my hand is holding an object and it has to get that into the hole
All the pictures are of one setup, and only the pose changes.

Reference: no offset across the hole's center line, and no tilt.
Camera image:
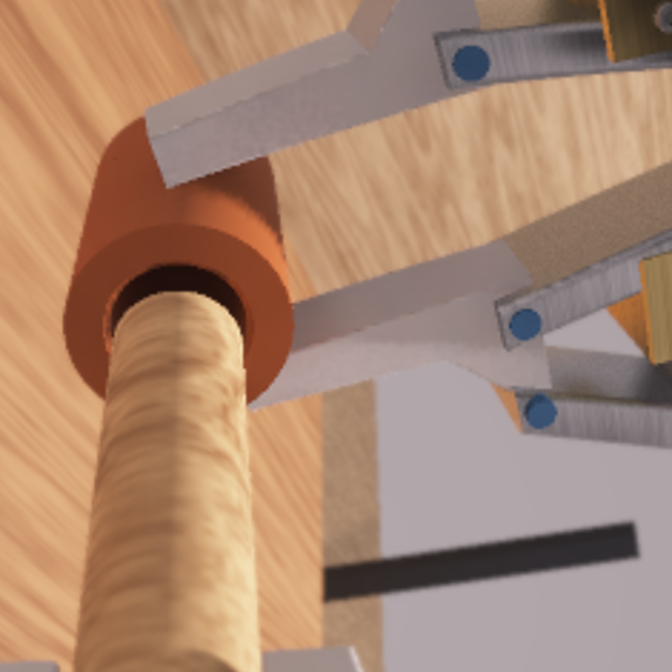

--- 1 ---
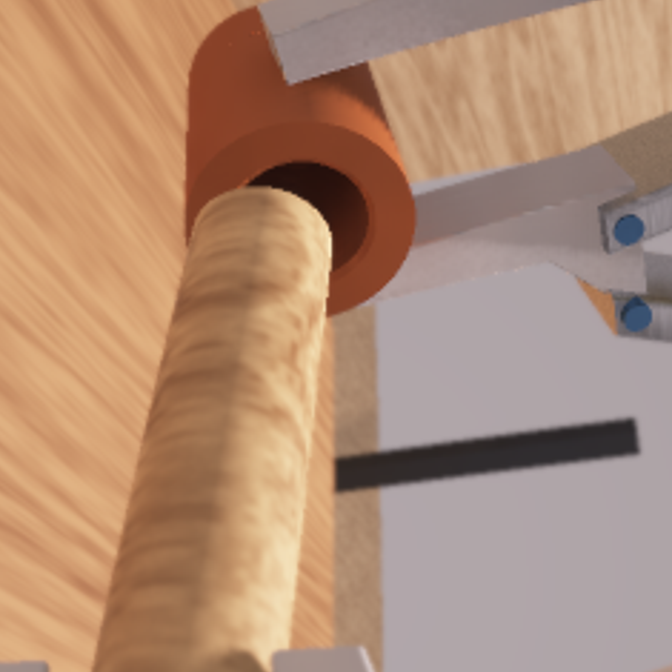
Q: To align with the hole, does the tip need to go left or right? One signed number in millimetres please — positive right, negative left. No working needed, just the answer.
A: 4
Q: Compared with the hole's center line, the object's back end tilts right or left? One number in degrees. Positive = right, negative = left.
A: -10
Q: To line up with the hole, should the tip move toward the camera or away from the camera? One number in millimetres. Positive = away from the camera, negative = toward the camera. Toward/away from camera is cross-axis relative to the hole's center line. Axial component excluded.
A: 6

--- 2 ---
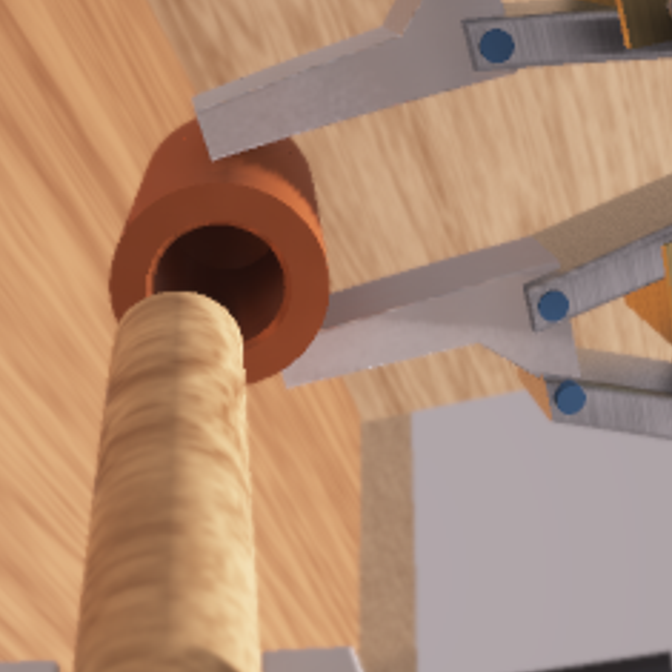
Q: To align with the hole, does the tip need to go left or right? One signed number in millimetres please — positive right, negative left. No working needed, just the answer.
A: 4
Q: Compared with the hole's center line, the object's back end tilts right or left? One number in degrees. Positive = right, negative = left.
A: 3
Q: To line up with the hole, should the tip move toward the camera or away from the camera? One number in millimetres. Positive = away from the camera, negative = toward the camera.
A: -3

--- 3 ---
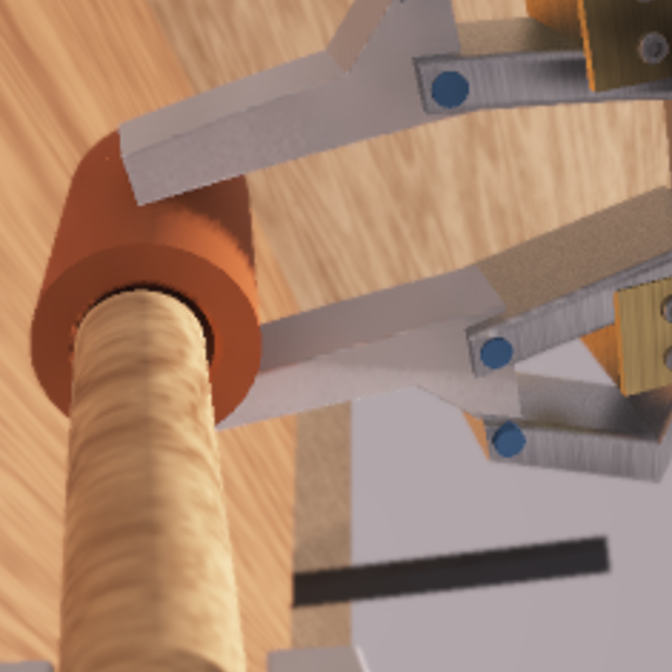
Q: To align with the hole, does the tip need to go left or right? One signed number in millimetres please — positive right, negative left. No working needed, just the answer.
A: 1
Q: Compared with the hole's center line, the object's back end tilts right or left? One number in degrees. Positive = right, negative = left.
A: 4
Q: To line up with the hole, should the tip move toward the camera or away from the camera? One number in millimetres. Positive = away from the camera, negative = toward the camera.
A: 1

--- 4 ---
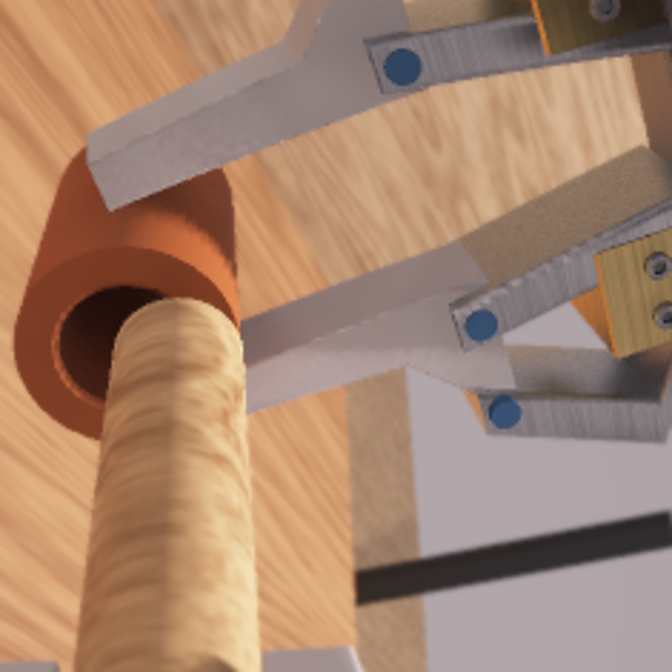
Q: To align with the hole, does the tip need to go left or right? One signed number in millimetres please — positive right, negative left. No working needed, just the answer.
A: -6
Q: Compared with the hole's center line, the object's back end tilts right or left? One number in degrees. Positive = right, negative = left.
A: 0
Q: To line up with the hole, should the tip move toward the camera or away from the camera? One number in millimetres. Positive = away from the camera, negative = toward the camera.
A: 2

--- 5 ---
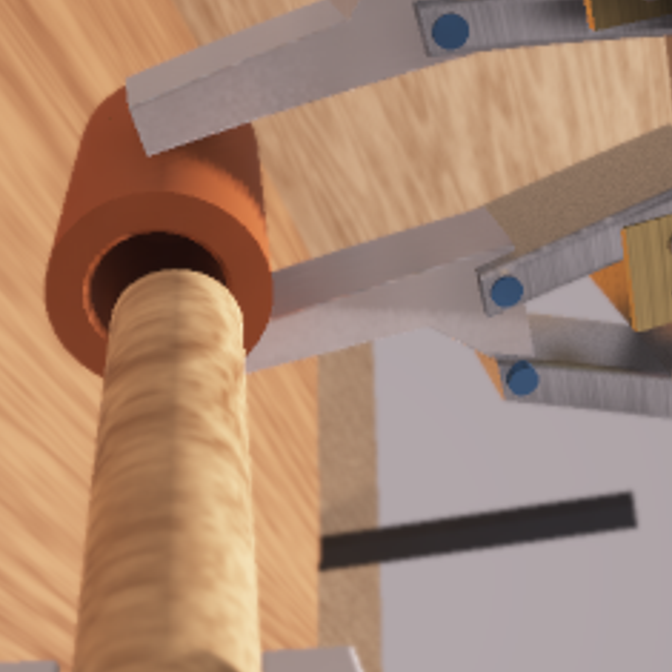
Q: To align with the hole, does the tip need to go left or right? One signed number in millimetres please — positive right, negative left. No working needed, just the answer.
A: -2
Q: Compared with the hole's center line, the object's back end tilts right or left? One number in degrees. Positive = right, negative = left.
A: 0
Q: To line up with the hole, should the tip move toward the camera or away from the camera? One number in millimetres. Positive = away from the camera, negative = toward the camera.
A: 0
